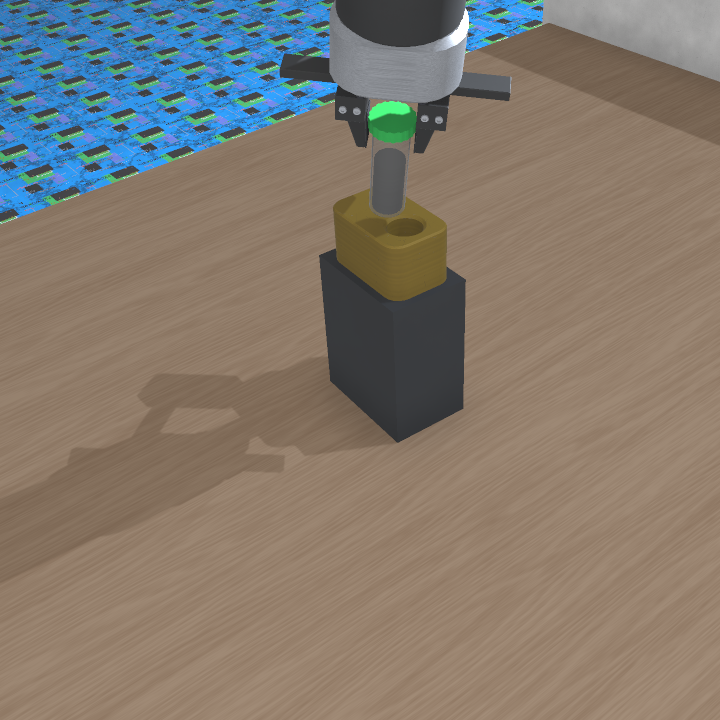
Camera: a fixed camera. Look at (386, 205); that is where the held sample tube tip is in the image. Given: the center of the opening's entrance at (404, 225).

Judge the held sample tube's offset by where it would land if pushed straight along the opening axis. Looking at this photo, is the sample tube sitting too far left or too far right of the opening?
It's sitting too far left.
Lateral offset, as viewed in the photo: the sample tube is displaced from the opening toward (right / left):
Left
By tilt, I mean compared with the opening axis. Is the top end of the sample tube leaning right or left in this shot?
Right.
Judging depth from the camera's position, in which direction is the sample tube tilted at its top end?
Toward the camera's position
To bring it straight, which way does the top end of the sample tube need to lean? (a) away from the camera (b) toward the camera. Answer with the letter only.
a
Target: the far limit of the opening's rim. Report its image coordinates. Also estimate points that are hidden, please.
(404, 215)
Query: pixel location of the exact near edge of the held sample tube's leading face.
(386, 217)
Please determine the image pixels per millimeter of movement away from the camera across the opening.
0.8
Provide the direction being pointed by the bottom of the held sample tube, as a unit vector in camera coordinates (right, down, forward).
[-0.03, 0.59, 0.80]
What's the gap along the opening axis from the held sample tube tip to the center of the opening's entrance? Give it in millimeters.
14.2 mm
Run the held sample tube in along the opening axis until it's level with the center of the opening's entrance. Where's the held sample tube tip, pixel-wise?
(387, 224)
